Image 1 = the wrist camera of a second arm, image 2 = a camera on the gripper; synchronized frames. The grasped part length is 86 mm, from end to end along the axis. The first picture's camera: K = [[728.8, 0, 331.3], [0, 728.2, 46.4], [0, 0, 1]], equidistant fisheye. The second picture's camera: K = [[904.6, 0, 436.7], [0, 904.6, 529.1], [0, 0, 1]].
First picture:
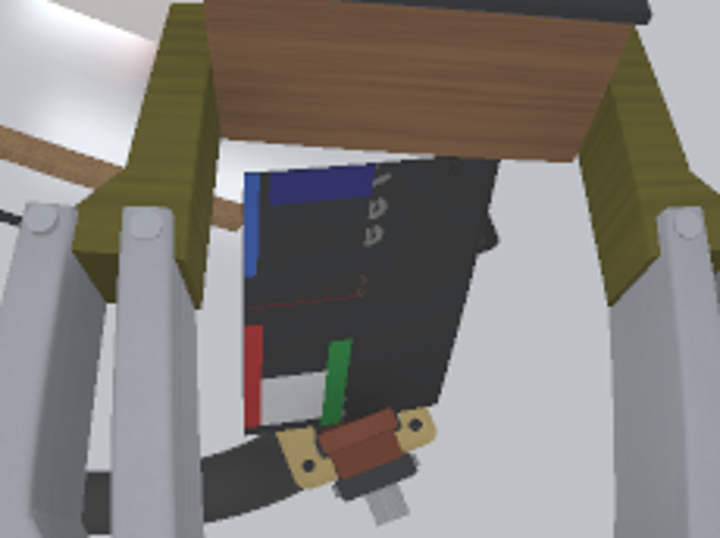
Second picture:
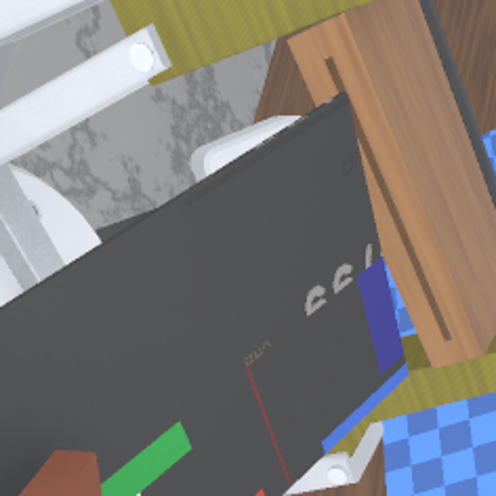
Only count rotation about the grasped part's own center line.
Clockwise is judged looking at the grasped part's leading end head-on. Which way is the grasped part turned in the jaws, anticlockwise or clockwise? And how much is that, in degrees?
Clockwise, 14.4°
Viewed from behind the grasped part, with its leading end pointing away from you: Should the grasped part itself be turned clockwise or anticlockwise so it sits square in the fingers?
Clockwise
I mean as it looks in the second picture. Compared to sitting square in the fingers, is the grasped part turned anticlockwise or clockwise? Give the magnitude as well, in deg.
Anticlockwise, 14.4°
